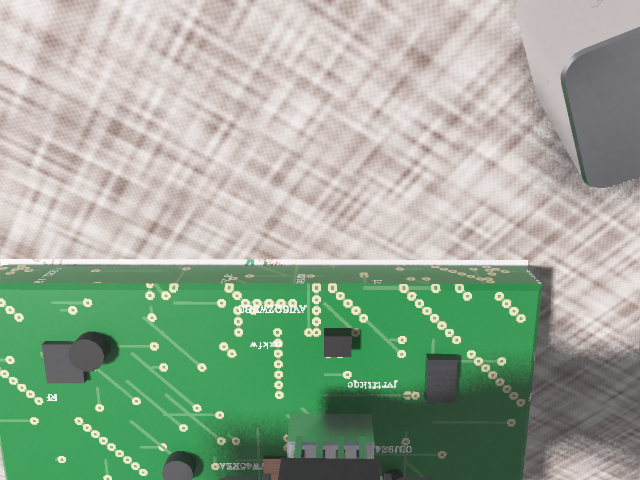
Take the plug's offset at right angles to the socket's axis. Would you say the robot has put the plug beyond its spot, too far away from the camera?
No
